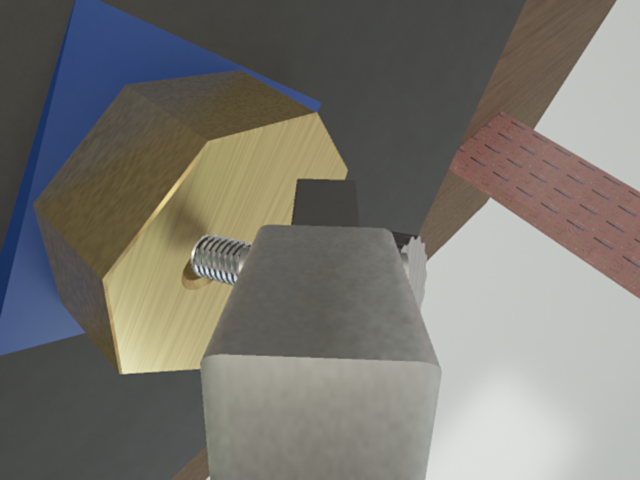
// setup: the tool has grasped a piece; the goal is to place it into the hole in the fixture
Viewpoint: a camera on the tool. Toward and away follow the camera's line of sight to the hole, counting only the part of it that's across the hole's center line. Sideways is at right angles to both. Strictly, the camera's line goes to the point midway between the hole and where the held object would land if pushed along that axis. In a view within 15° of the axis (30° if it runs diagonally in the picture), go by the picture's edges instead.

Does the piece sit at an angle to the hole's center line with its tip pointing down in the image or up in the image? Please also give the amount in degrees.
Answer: 19° down
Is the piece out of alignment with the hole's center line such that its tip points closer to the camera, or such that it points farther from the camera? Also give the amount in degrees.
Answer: 13° farther
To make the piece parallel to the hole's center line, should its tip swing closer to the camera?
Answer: Yes
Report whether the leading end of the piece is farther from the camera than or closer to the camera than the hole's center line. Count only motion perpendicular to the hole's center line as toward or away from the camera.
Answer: Closer
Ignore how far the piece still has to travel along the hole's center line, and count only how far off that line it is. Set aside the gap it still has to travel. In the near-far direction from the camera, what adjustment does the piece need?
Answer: Move it farther from the camera.
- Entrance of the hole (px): (206, 265)
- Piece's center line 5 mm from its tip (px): (220, 258)
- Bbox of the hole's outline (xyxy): [187, 246, 224, 284]
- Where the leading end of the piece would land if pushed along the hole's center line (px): (197, 247)
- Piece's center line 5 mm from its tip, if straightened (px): (218, 265)
